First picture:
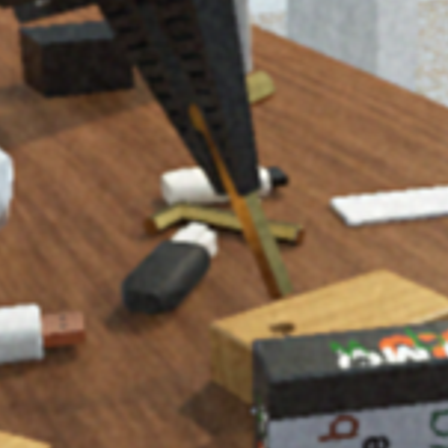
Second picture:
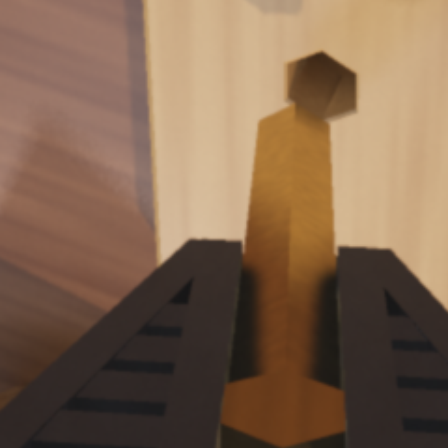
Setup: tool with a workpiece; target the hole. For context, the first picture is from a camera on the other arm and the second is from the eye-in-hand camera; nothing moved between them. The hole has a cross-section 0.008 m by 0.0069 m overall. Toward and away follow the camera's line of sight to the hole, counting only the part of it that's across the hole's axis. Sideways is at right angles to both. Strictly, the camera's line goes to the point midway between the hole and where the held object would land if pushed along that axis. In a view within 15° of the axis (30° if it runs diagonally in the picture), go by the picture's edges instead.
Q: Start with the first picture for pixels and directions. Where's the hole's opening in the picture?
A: [282, 327]
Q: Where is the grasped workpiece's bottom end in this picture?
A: [282, 294]
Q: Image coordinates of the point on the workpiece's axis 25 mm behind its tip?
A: [247, 205]
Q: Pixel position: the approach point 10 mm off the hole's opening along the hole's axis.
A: [281, 292]
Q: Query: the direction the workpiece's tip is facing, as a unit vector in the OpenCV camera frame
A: [0.34, 0.89, 0.31]
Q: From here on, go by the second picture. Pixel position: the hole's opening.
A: [320, 87]
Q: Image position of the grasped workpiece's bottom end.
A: [293, 140]
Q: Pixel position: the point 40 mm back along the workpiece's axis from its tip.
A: [284, 371]
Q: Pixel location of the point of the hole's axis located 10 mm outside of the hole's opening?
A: [292, 143]
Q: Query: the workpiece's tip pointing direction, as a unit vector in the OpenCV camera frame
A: [0.08, -0.21, 0.98]
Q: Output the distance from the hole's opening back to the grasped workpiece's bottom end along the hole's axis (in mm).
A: 9.4 mm
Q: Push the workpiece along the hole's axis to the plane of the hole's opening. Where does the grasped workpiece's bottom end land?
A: [319, 87]
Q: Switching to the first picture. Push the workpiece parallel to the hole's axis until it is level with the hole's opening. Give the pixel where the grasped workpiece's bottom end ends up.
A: [282, 327]
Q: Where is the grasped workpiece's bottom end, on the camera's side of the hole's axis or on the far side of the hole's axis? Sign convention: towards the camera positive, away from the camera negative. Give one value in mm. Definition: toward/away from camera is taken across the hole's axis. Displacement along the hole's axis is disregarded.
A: 0.1
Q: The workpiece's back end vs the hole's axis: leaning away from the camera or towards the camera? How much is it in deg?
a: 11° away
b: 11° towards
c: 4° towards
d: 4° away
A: d
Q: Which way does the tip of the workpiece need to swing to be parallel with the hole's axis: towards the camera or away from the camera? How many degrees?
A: Away, 4°
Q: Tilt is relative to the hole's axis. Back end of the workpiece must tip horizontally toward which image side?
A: Right
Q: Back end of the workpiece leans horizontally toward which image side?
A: Left
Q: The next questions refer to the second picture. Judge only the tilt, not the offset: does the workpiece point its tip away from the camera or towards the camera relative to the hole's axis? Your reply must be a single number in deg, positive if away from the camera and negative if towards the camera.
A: 18
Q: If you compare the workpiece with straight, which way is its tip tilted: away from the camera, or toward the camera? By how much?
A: Away from the camera, 18 degrees
